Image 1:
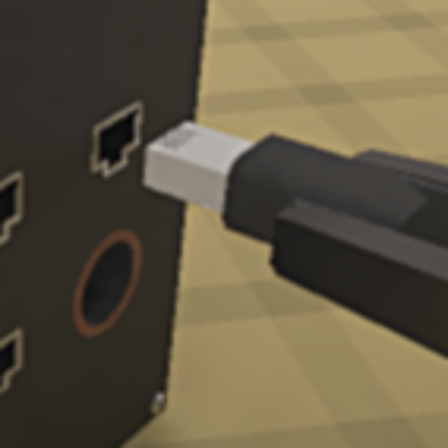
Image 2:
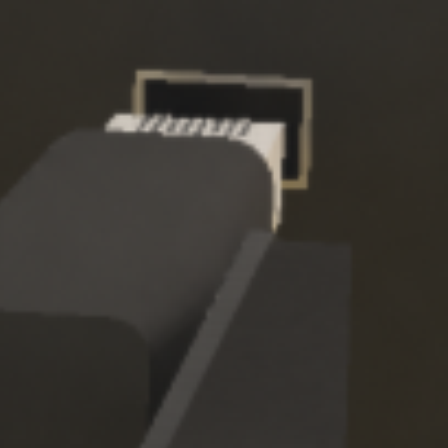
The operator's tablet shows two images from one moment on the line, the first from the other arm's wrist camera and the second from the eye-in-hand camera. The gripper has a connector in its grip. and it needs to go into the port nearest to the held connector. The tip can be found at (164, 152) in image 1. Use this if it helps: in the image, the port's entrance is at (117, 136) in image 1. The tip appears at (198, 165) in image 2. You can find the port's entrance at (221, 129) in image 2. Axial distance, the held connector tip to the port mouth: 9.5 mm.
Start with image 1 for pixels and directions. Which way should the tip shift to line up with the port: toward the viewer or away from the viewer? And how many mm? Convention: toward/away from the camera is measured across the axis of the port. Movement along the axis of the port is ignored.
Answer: 0.0 mm
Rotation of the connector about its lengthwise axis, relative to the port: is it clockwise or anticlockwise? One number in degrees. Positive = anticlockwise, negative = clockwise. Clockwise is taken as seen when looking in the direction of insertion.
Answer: 0.0
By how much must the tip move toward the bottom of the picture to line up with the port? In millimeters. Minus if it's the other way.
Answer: 0.0
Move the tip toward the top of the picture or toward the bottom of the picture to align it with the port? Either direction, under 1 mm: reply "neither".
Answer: neither
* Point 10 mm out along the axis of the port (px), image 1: (167, 153)
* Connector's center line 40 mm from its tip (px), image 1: (402, 233)
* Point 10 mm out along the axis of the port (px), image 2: (197, 168)
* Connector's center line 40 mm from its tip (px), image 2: (56, 390)
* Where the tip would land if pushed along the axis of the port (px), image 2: (221, 129)
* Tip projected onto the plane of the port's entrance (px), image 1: (117, 136)
